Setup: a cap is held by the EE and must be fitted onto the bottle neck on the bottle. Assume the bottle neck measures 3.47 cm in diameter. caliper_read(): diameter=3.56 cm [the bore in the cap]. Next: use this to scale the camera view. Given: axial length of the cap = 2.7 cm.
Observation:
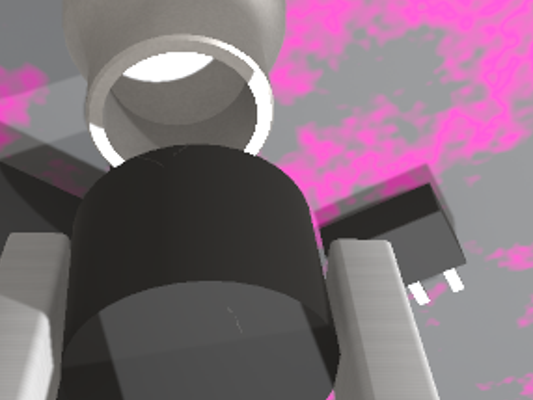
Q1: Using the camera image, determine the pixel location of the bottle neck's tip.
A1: (180, 119)

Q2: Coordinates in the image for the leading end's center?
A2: (192, 236)

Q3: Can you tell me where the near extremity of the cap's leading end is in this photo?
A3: (187, 143)

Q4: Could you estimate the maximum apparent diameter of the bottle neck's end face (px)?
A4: 182 px

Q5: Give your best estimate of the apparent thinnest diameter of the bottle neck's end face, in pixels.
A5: 147 px

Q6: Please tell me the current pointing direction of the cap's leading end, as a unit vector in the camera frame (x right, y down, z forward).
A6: [-0.05, -0.68, 0.73]

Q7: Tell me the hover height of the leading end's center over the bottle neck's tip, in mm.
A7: 27.8 mm

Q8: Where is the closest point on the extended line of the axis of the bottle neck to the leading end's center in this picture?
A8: (186, 223)

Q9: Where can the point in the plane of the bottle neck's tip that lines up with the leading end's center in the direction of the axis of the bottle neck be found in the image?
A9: (186, 132)

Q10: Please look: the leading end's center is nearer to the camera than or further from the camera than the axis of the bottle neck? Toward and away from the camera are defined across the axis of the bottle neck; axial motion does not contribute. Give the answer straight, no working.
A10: further

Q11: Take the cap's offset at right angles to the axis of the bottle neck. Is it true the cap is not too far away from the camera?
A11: No

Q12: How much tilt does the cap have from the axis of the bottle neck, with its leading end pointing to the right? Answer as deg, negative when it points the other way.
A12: 0
